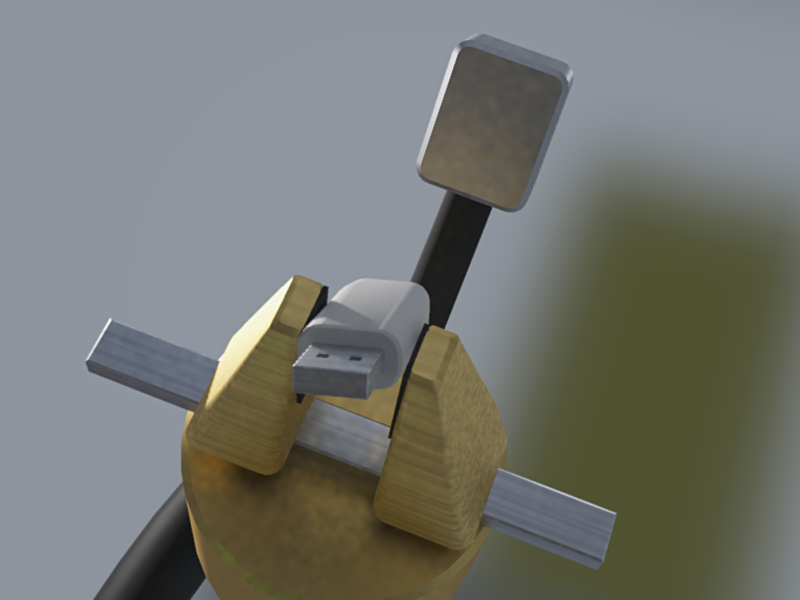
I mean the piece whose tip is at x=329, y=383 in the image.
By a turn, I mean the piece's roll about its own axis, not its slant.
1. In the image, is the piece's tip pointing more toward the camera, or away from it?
Toward
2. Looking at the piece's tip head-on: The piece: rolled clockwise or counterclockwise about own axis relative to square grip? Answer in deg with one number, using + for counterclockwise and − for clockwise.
+17
